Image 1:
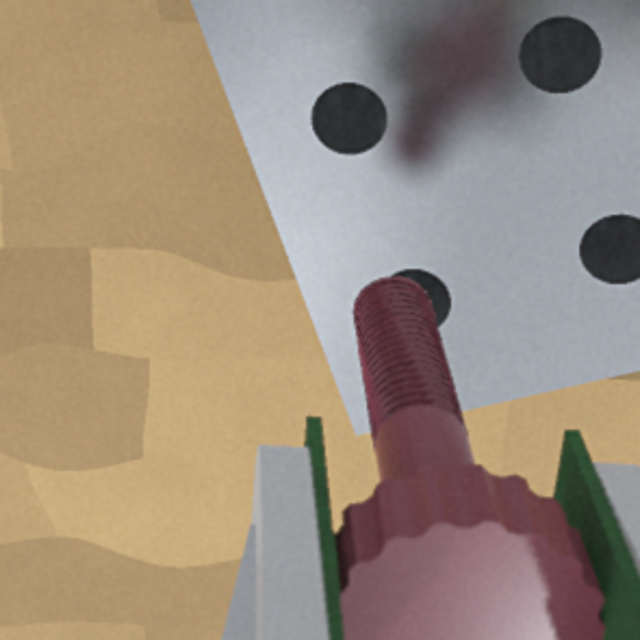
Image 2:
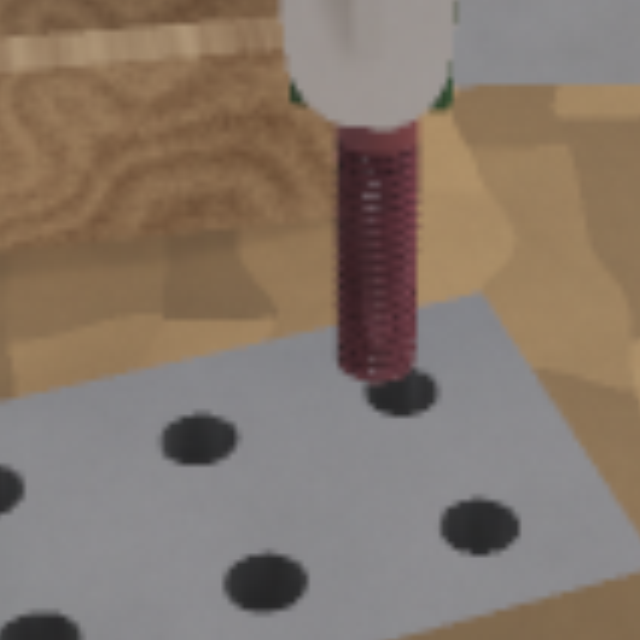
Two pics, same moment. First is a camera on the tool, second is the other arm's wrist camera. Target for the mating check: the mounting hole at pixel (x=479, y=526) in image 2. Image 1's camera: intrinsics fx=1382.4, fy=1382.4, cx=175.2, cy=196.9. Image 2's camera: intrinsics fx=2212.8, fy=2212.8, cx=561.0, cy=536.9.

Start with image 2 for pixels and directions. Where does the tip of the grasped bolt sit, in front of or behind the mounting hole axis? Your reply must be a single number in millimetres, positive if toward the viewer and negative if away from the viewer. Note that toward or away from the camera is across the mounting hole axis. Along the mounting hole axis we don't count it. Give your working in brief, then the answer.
Image 2: tip at [375, 363], mounting hole at [479, 526]
Image 1: tip at [391, 309], mounting hole at [413, 302]
Let g be the gap along the axis, d the offset away from image 2's camera, and s the offset to the right in image 2
s ≈ -13.3 mm
In image 2 it looks 19.8 mm out along the axis: 0.72 g + 0.69 d + 0.02 s = 19.8
In image 1 it looks -2.6 mm across the axis (right is positive): 1.0 d + 0.01 s = -2.6
Solving: g = 30.2 mm, d = -2.5 mm
Answer: 2.5

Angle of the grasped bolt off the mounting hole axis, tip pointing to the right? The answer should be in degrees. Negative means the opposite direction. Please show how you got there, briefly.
Tip at [375, 363]
20 mm back along its center line: [376, 216]
If it were straight, that would be at [373, 230]
The difference has a component of 3.0 px to the right
At about 8.56 px/mm, that's 3.0 / 8.56 = 0.4 mm
Its rear end leans asin(0.4 / 20) = 1° that way, so its tip points to the left
Answer: -1

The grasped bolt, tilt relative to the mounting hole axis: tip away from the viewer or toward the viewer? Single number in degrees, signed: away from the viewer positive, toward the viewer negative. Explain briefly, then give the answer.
If it were straight, the grasped bolt would be seen about 51° from end-on
It's seen about 59° from end-on
Its rear end leans 59 - 51 = 8° away from the viewer, so its tip points toward the viewer
Answer: -8
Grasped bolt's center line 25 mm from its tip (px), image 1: [415, 418]
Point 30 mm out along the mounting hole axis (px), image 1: [405, 405]
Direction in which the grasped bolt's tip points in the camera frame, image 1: [0.04, -0.39, 0.92]
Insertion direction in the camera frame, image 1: [0.19, -0.37, 0.91]
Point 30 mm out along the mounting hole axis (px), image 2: [483, 351]
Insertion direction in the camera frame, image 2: [-0.04, 0.72, 0.69]
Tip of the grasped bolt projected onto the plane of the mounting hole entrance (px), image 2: [379, 539]
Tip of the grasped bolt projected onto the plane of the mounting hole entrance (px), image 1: [402, 217]

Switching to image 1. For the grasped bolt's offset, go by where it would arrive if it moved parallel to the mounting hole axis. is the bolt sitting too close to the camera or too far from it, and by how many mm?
too close to the camera, 13.2 mm
